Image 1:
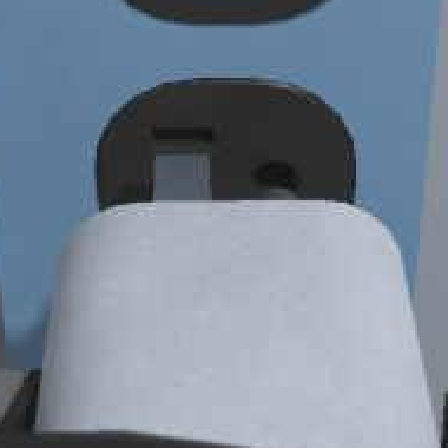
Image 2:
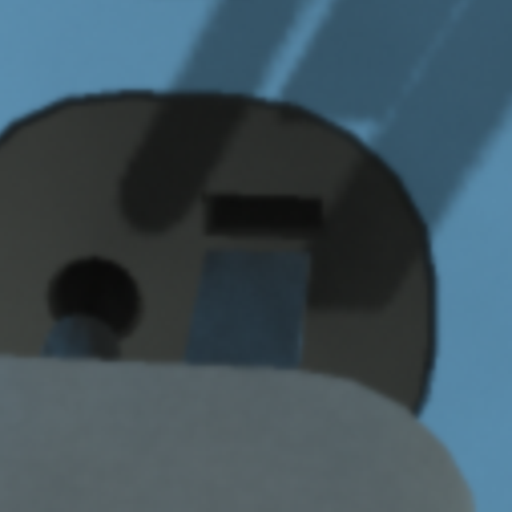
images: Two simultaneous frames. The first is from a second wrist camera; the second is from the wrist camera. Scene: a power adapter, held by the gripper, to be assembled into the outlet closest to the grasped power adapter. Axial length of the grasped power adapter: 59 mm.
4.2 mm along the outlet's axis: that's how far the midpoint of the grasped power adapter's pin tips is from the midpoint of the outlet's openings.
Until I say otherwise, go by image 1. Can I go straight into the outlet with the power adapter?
Yes. It's lined up and straight, so guide it straight in.
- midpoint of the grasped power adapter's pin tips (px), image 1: [227, 202]
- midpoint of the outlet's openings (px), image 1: [226, 183]
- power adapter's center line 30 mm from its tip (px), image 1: [232, 368]
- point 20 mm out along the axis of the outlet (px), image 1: [228, 283]
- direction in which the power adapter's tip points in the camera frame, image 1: [-0.07, -0.57, 0.82]
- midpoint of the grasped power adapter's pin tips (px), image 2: [178, 349]
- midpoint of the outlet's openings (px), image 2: [187, 303]
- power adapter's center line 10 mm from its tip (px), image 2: [154, 464]
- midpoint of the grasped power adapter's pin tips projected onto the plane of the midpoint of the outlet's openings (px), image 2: [187, 305]
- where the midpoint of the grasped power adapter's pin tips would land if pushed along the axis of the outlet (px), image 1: [226, 182]
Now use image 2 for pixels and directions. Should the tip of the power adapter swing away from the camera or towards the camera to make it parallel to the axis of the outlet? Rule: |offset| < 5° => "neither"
neither
